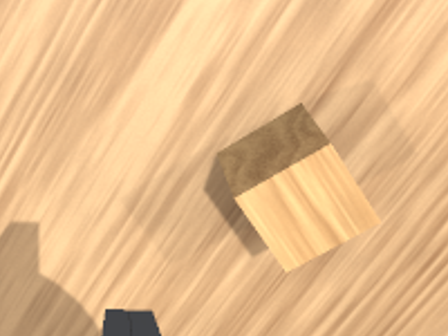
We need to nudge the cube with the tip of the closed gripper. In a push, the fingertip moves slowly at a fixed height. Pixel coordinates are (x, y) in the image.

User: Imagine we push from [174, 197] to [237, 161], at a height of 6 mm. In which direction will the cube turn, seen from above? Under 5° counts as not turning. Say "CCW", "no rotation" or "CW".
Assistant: CW
